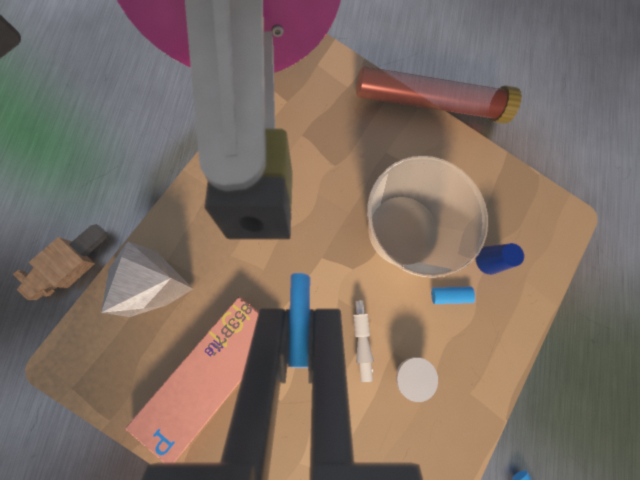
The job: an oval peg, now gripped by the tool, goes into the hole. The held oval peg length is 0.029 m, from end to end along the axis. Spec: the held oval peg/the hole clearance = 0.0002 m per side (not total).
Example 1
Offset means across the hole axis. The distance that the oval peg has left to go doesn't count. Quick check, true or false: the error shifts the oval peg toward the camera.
False
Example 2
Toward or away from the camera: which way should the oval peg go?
Toward the camera
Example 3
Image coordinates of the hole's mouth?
(251, 224)
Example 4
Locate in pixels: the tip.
(300, 276)
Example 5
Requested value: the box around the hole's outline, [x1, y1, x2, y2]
[239, 216, 264, 231]
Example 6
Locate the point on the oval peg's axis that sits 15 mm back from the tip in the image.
(299, 322)
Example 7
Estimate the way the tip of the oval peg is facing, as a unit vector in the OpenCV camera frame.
[0.00, -0.94, 0.34]
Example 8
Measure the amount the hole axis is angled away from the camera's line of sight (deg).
68°
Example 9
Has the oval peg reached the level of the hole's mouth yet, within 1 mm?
no
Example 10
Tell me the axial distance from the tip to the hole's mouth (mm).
9.4 mm
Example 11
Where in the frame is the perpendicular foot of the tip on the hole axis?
(249, 256)
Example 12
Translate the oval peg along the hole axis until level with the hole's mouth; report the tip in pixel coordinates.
(301, 250)
